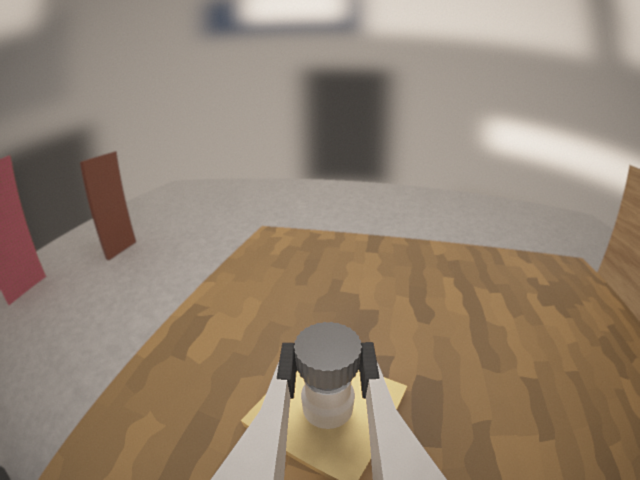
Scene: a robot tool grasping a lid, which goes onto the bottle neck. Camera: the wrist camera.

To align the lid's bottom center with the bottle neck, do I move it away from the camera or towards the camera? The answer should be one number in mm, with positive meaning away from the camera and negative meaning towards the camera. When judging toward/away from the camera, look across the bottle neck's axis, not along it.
-1
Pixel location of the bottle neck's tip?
[327, 374]
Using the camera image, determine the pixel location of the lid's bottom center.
[327, 363]
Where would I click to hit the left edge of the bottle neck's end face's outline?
[304, 374]
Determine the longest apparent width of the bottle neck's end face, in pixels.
46 px
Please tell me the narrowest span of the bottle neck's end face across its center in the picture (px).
36 px
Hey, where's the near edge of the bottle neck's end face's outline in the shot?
[327, 393]
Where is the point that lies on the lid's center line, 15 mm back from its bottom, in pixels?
[327, 346]
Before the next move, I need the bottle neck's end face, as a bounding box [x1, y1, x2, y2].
[304, 357, 351, 393]
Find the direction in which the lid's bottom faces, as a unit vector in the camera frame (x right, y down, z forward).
[0.01, 0.89, 0.46]
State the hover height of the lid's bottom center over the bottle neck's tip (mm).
10 mm
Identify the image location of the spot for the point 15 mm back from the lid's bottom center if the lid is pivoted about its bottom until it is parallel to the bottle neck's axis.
[327, 346]
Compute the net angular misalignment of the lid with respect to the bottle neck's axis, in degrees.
0 deg
